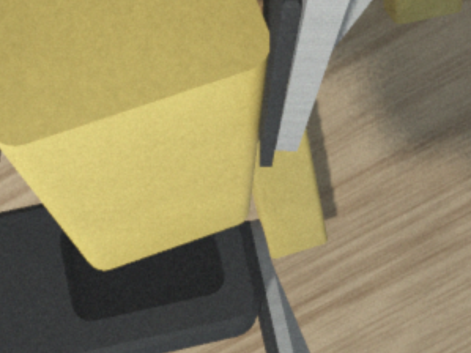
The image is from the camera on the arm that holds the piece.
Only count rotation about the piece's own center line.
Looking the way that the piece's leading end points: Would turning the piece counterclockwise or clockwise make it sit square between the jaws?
clockwise
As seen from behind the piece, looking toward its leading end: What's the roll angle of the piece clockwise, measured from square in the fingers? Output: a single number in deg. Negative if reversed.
-20
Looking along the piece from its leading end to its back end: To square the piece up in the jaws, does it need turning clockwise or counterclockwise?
counterclockwise
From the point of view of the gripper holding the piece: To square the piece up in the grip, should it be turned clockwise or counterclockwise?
clockwise
